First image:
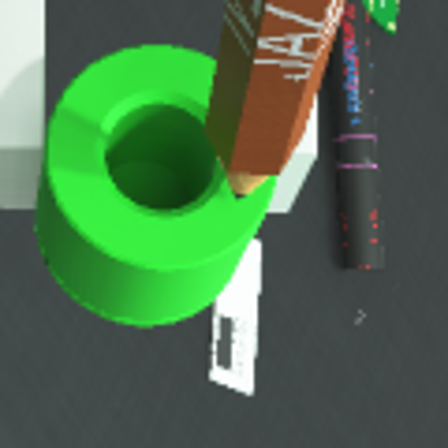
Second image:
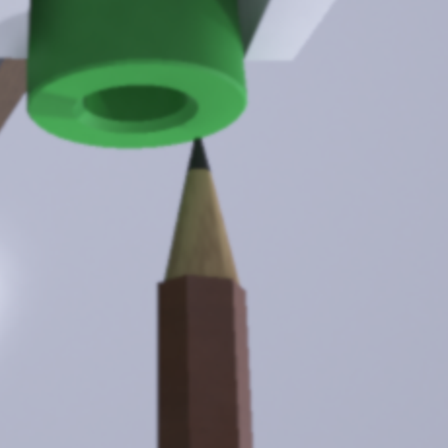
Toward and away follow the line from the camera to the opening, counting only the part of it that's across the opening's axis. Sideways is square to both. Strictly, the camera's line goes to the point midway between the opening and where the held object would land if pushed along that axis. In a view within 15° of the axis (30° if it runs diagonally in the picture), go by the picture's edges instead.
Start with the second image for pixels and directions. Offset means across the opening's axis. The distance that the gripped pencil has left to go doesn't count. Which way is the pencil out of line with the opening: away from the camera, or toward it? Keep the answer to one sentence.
It is out of line away from the camera.

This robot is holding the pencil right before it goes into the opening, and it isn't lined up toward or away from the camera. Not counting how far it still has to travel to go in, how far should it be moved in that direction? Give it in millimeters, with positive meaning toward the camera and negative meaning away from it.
+6.5 mm

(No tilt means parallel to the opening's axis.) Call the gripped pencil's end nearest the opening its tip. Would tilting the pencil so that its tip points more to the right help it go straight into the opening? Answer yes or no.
no

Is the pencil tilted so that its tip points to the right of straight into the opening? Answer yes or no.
yes

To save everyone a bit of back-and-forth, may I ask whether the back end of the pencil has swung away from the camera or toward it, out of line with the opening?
Toward

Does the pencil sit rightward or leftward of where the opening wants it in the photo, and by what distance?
Rightward, 7.4 mm
